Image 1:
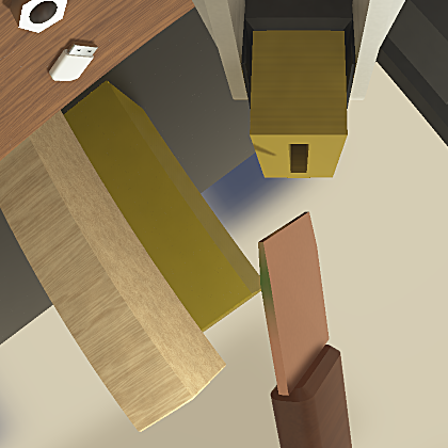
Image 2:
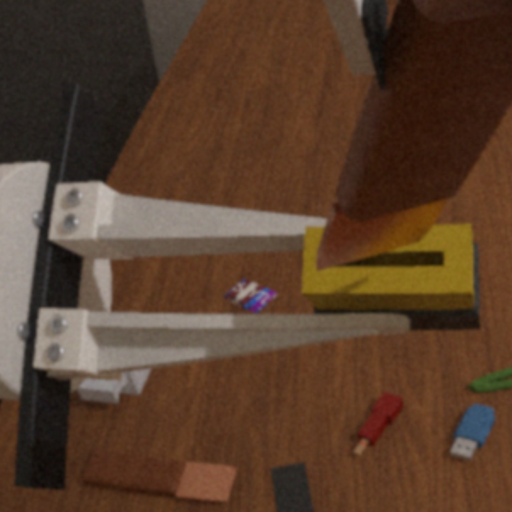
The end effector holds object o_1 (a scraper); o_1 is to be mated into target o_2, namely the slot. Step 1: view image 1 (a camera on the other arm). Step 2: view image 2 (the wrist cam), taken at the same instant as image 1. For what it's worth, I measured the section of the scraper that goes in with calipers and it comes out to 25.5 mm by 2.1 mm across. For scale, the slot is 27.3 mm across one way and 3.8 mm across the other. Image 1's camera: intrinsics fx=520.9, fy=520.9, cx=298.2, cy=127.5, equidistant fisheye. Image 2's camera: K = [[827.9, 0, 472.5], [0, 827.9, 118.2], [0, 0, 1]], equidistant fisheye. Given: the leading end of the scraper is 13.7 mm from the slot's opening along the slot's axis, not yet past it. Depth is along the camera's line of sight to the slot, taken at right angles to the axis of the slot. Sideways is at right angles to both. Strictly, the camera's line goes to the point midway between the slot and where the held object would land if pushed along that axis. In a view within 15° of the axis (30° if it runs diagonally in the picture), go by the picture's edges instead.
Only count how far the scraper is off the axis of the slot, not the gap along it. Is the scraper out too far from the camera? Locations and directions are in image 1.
No

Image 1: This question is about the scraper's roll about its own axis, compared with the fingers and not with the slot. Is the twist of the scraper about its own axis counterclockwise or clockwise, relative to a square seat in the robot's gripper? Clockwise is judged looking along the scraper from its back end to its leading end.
counterclockwise

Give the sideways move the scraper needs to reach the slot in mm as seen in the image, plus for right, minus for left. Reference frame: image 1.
+2.5 mm

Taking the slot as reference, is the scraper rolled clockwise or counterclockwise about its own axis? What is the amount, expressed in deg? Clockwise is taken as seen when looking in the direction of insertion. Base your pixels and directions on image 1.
22 degrees counterclockwise

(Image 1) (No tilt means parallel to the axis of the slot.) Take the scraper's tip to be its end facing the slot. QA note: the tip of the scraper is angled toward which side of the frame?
Left

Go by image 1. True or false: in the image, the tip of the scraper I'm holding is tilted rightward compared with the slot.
False

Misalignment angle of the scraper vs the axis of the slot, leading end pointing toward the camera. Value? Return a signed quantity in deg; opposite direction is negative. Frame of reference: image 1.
+18

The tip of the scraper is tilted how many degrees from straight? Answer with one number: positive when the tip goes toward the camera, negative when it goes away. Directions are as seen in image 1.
+18°
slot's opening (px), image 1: (298, 160)
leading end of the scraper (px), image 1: (286, 225)
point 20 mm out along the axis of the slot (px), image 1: (298, 257)
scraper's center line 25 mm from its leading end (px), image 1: (302, 339)
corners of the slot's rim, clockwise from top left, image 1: (288, 144), (309, 144), (306, 172), (290, 172)
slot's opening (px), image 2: (386, 259)
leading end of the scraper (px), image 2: (368, 254)
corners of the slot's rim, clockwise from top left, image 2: (330, 251), (444, 250), (444, 266), (329, 267)
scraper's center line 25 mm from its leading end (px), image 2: (390, 206)
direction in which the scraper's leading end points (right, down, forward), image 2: [-0.28, 0.51, 0.81]
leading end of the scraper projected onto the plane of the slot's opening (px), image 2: (376, 269)
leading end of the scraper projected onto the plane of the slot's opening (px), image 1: (286, 157)
